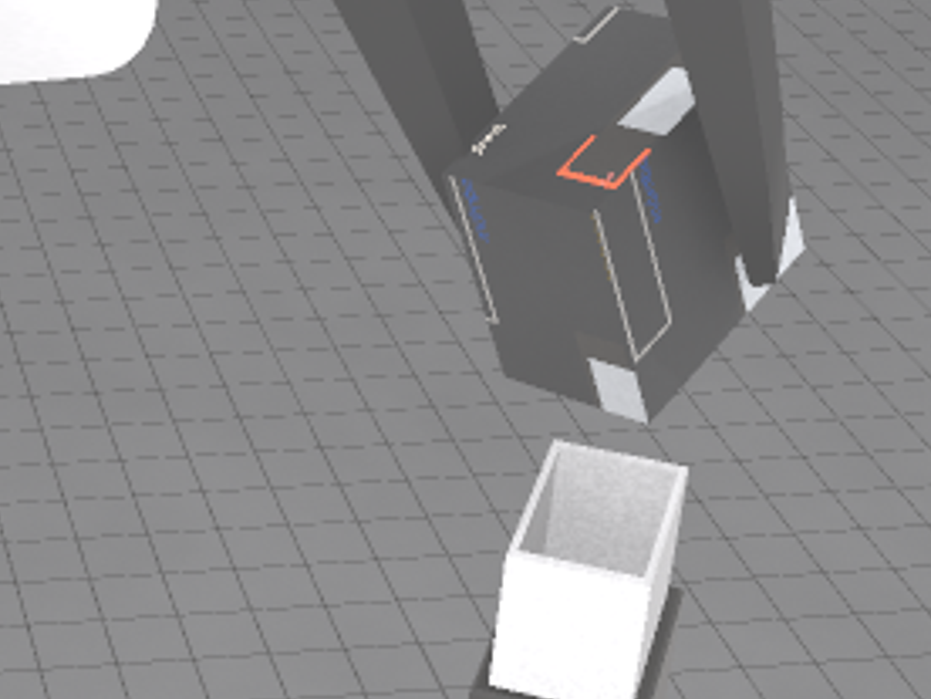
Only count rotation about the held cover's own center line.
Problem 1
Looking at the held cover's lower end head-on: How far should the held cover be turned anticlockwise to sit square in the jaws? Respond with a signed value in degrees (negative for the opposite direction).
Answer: -24
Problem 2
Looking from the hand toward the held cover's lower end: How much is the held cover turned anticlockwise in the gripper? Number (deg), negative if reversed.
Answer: -24
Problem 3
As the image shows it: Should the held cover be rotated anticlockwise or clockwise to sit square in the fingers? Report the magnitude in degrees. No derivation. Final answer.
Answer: anticlockwise, 24°
